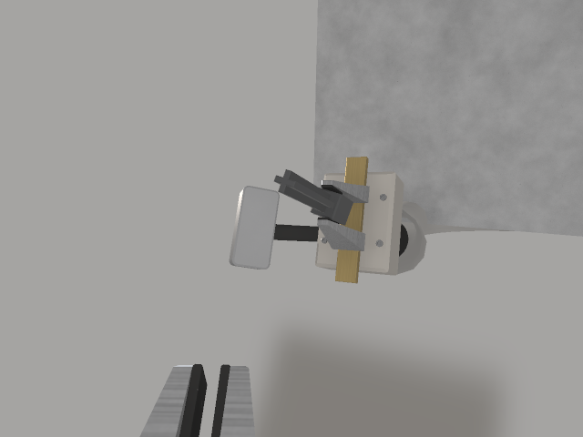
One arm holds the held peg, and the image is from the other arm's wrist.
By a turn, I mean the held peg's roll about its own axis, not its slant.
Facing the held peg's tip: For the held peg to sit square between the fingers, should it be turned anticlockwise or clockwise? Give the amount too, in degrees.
16° anticlockwise

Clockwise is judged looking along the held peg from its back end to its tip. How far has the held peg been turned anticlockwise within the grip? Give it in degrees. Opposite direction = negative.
+16
